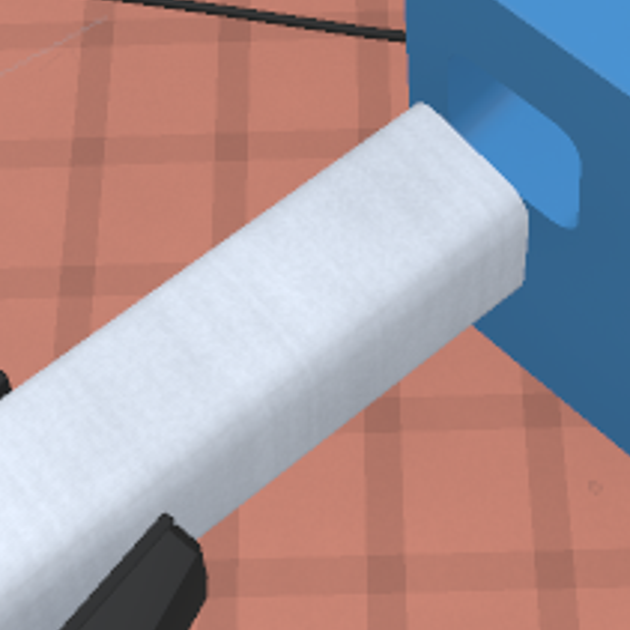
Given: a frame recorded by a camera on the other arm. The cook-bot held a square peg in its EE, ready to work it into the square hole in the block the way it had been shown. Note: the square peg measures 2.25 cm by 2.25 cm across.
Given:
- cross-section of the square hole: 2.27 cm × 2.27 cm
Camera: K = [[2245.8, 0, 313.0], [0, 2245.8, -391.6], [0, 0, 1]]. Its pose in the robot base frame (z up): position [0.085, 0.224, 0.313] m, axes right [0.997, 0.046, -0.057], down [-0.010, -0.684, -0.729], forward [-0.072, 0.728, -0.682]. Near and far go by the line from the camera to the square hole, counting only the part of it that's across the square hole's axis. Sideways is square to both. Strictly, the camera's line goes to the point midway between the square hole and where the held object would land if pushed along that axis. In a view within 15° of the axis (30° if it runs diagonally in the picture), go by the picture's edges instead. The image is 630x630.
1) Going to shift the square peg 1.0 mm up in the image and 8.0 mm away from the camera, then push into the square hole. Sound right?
Not yet. That move goes the wrong way. Tilt the square peg's tail end 7° down in the image, pivoting on its tip. Move the square peg 1.0 mm up in the image and 8.0 mm towards the camera. Then guide it straight in.
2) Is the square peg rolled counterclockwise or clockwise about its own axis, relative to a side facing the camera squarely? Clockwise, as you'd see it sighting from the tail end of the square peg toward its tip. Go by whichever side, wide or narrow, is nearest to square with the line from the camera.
Counterclockwise
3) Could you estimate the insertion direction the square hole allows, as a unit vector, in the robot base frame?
[0.67, 0.74, 0.00]
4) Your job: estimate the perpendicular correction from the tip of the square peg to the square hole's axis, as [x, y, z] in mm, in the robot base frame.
[1.7, -1.5, 7.7]
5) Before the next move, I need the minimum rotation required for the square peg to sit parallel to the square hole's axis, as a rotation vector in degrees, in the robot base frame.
[2, -2, 6]
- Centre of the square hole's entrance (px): (512, 141)
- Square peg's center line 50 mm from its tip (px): (165, 420)
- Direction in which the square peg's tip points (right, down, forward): [0.77, -0.43, 0.47]
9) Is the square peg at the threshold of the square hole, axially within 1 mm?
No
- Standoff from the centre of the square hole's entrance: 6.3 mm
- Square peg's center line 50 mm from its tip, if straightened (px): (194, 459)
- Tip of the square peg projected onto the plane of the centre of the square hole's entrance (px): (499, 164)
